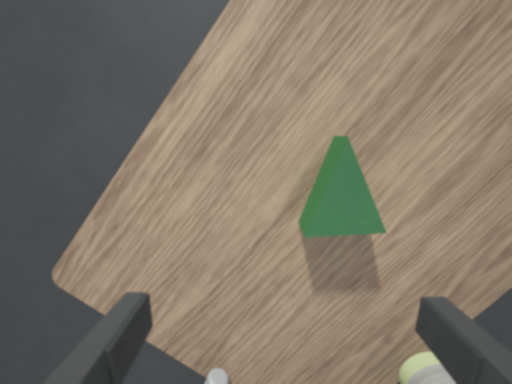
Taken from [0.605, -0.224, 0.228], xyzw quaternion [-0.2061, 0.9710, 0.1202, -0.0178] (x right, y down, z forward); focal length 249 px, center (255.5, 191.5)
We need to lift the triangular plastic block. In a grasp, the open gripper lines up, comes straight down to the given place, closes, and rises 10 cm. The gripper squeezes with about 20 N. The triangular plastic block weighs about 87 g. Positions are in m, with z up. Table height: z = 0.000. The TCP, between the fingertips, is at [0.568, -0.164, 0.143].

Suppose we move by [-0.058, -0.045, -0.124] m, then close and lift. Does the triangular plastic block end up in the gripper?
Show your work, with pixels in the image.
Open fingertips: [292, 192] and [414, 193]
Their height above the table: 0.019 m
Way in: clear.
The fingers overlap it by 0.018 m from their tips.
Width at the pads: 0.046 m
Once gripped, the pads press on it about 25° from head-on.
Weight: about 87 g
Center of mass: [339, 198], 0.005 m horizontally from the middle of where it's gripped
The pads can hold that.
Answer: Yes
